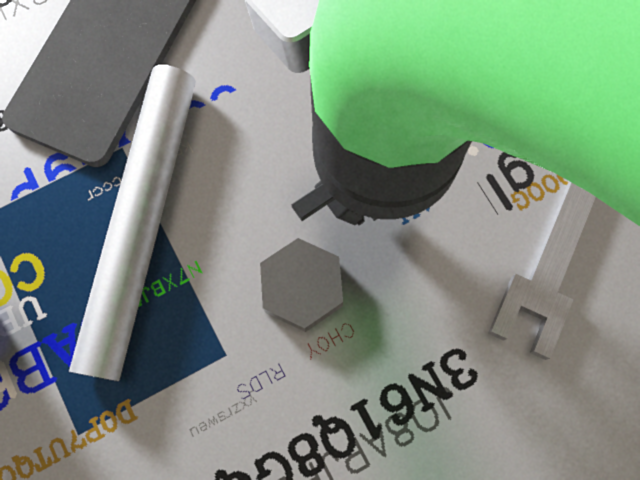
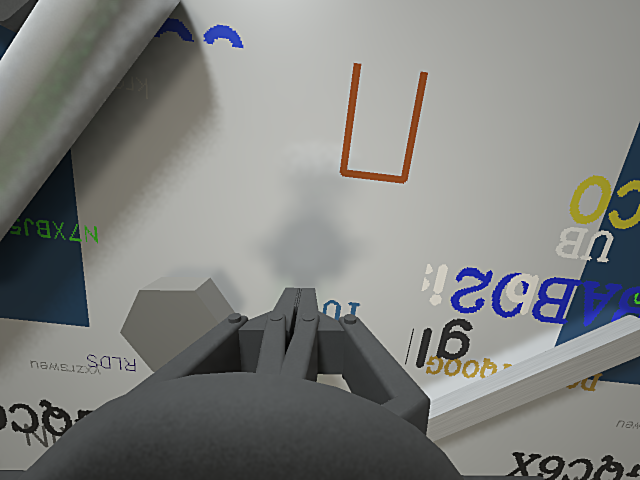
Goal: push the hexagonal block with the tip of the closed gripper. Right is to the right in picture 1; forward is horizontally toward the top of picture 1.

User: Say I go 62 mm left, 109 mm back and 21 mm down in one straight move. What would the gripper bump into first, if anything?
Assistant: The hexagonal block
